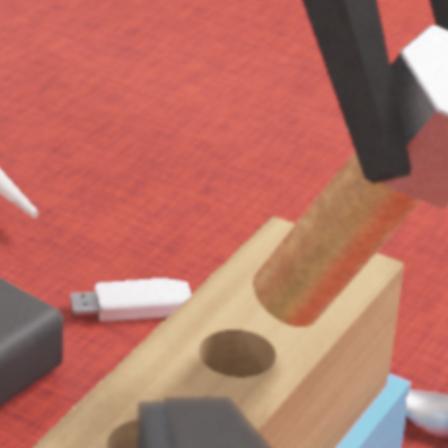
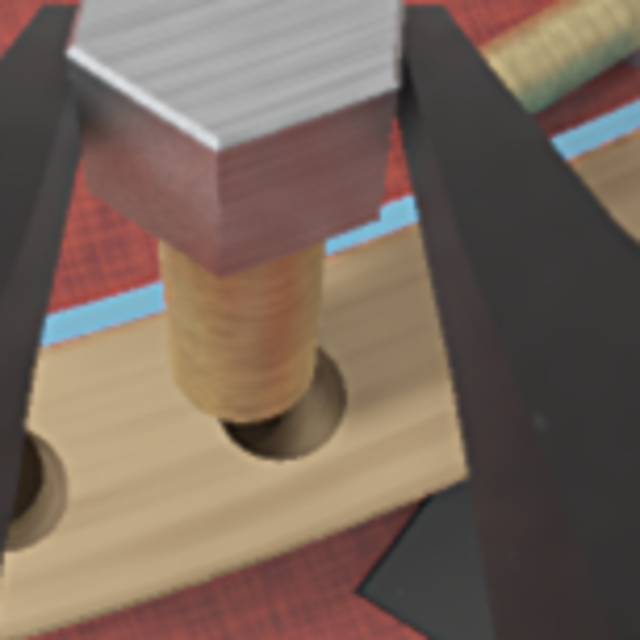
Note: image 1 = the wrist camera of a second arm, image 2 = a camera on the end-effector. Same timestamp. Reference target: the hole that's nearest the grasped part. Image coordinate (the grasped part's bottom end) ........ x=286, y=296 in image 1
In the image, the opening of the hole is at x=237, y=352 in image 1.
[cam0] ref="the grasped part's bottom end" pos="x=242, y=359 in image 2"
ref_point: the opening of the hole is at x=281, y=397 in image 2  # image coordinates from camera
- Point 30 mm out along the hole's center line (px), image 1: x=247, y=224
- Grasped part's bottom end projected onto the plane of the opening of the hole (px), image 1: x=281, y=350
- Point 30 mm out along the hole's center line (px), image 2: x=365, y=399

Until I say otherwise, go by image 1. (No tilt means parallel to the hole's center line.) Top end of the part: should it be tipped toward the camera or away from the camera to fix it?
away

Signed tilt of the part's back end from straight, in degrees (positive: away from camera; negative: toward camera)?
-9°

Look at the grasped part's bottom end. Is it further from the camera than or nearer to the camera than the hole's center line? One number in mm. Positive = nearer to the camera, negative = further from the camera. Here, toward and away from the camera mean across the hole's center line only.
-2.1

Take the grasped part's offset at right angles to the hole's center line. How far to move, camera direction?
2.1 mm toward the camera.
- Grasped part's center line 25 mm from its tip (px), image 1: x=355, y=214

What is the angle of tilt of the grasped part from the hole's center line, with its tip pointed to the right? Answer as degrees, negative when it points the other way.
-26
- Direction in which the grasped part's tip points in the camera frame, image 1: [-0.42, 0.65, 0.64]
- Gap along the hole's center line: 13.1 mm
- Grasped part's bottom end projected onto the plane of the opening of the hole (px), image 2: x=214, y=360
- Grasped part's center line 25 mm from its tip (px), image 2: x=242, y=244

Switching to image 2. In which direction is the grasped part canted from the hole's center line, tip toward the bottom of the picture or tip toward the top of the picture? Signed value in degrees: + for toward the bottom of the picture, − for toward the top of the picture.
24

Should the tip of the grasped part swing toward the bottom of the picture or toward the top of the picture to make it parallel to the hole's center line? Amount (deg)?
24° up
